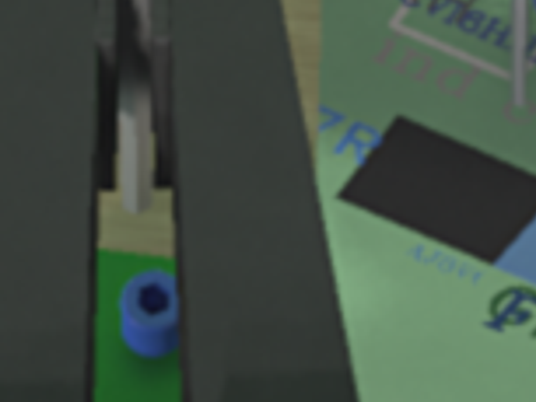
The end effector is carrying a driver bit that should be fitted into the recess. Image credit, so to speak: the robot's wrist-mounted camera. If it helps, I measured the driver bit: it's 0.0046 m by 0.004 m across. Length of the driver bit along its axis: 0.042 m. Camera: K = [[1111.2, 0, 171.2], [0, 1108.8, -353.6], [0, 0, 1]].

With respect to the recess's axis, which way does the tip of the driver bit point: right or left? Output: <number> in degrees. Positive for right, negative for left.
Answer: 0.0

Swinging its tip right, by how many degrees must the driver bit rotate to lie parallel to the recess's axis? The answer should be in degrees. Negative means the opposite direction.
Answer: 0.0

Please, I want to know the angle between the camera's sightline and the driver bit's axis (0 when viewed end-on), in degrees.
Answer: 39.3

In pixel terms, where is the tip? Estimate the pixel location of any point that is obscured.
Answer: [137, 201]

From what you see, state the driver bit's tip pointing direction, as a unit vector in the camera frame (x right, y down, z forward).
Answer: [0.00, 0.91, 0.41]

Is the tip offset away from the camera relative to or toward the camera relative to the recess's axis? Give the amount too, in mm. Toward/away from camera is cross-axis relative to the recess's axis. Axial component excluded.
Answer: 0.5 mm away

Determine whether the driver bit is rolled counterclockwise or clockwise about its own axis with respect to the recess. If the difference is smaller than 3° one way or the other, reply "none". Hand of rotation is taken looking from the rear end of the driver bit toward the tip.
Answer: Counterclockwise

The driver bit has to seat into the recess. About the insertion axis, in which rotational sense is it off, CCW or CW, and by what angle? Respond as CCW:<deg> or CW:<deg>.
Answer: CCW:10.2

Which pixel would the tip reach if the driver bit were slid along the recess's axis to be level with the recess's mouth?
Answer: [138, 296]

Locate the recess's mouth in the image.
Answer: [153, 298]

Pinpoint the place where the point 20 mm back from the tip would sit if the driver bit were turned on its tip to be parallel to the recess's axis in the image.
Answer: [134, 92]

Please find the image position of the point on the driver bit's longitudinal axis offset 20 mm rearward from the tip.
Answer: [134, 92]

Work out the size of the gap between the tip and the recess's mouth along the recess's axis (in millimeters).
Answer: 19.4
